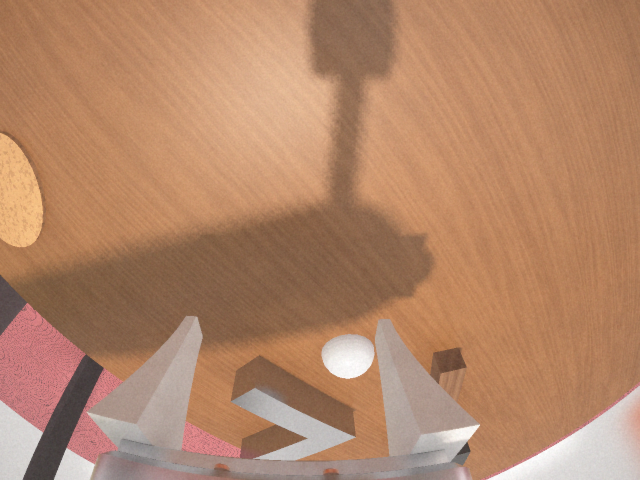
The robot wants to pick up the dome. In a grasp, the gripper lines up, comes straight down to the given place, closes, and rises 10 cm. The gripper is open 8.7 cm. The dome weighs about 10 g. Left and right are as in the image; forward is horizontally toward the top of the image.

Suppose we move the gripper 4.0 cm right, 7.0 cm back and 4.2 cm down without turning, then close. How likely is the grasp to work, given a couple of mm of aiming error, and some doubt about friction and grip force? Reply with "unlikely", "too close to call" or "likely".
too close to call

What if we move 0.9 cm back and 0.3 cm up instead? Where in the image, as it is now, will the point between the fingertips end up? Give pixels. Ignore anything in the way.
(287, 347)

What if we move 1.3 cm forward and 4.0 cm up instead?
(279, 381)

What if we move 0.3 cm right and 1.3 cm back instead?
(294, 347)

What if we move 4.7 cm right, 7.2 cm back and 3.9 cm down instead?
(362, 359)

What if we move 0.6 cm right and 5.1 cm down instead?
(301, 269)

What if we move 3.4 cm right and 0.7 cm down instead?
(355, 318)

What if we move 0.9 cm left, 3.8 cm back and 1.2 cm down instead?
(276, 361)

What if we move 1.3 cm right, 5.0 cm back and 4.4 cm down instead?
(314, 335)
